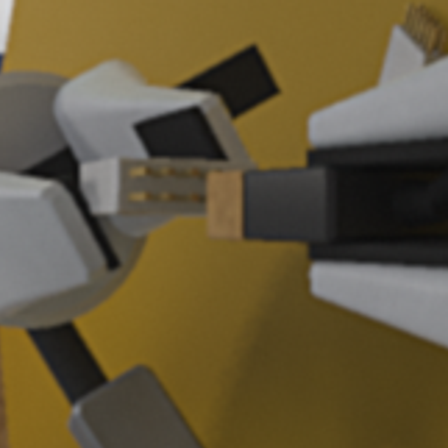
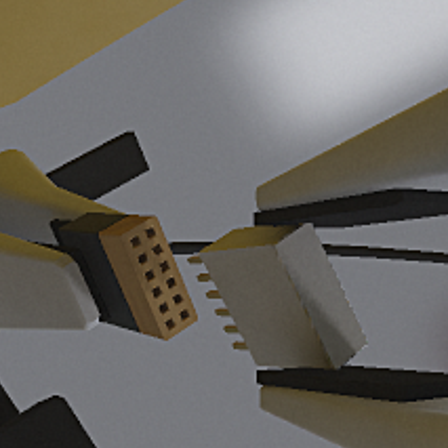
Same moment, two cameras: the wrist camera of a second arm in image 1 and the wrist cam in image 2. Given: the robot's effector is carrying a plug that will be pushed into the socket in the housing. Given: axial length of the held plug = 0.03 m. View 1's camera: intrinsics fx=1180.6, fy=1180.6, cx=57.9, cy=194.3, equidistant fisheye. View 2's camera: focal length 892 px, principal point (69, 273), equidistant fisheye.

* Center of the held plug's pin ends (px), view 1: (207, 185)
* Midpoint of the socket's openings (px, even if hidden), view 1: (281, 205)
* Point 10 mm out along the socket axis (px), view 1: (243, 205)
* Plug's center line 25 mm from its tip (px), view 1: (154, 190)
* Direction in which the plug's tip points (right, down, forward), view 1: [0.22, -0.02, -0.97]
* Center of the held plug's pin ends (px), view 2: (220, 298)
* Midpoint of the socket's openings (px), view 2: (160, 279)
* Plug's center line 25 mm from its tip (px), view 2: (304, 296)
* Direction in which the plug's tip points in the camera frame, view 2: [-0.36, 0.03, 0.93]
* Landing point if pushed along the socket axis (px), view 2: (180, 290)
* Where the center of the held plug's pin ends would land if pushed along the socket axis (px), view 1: (255, 183)
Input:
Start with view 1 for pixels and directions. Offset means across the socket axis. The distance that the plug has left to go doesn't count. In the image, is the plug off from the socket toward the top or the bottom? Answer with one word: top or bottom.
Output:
top
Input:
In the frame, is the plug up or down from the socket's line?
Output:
It's up from the line in the frame.
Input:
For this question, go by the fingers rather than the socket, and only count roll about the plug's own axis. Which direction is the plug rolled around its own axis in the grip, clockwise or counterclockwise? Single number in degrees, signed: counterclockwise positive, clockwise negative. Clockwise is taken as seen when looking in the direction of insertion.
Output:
+30
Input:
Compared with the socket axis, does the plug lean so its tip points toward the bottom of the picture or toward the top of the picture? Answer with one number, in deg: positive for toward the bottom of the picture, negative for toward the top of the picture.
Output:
-1
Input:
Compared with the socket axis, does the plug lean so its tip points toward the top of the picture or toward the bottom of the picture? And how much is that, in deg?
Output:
Up, 1 degree
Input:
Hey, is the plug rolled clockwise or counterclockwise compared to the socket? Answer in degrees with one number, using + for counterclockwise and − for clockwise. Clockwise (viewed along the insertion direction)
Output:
+2
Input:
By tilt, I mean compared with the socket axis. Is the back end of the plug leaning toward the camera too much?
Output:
No
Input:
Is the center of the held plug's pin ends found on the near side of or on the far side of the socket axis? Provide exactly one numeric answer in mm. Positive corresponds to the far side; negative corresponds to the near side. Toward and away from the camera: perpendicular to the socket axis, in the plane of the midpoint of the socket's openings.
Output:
-4.0
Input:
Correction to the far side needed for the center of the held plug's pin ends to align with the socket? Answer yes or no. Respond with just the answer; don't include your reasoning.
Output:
Yes
